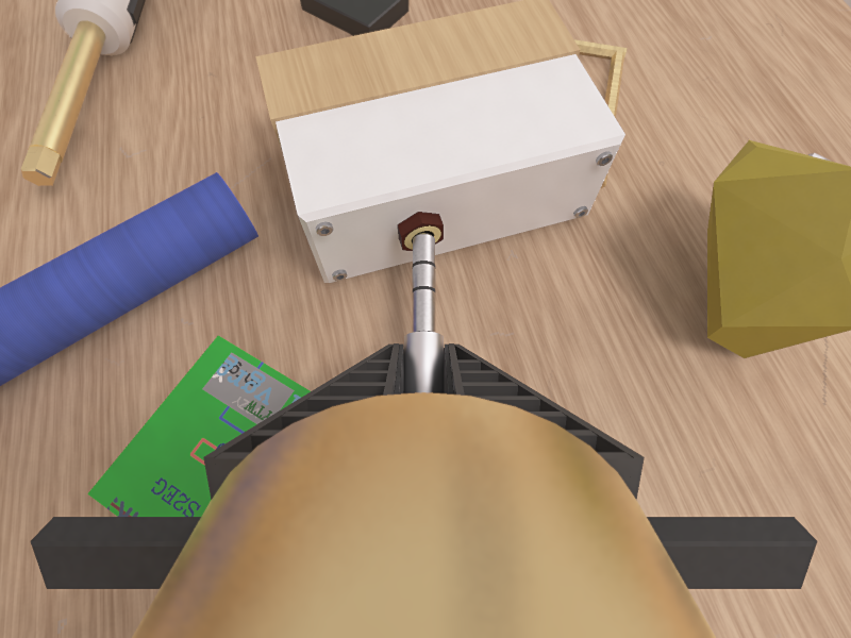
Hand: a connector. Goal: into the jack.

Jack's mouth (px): [422, 238]
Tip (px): [423, 236]
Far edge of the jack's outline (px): [425, 244]
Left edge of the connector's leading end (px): [416, 237]
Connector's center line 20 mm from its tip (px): [423, 302]
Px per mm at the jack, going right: 3.5
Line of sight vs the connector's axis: 61°
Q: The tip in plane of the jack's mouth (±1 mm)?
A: Yes
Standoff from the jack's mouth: 0.8 mm
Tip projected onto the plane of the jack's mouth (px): [423, 234]
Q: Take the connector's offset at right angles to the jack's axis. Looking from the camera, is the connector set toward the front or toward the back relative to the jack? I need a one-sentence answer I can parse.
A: It is set toward the front.
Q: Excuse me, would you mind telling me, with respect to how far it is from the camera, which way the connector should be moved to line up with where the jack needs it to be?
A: Farther from the camera
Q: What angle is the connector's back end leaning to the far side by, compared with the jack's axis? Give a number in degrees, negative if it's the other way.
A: +2
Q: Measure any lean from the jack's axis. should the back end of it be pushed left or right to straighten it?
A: right
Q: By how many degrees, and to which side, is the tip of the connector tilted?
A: 17° to the right
